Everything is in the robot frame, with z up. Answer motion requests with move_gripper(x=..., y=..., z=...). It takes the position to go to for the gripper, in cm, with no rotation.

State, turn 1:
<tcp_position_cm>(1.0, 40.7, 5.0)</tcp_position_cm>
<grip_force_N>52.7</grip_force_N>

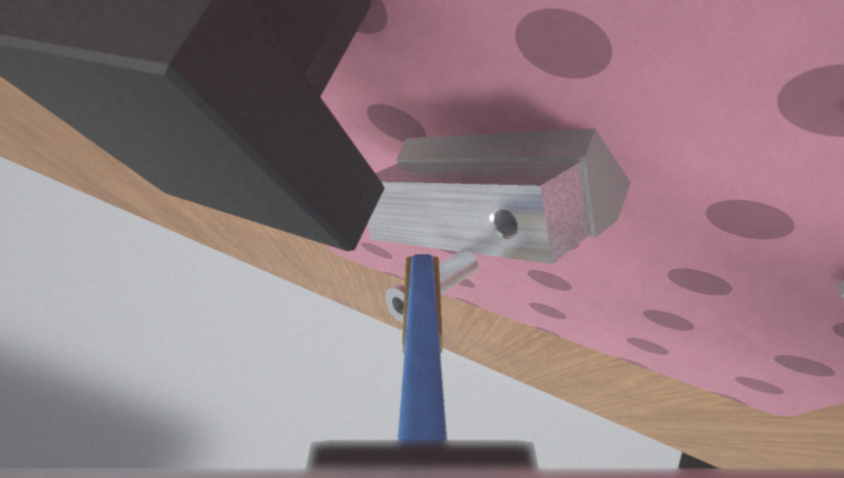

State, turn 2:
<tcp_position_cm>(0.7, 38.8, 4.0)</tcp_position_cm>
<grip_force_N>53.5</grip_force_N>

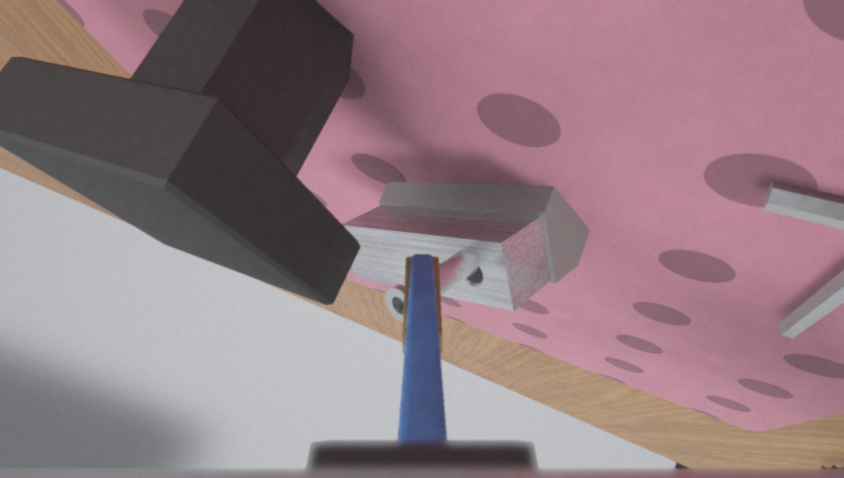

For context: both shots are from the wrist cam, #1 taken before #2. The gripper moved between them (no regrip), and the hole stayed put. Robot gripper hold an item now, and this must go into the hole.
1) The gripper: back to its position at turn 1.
move_gripper(x=1.0, y=40.7, z=5.0)
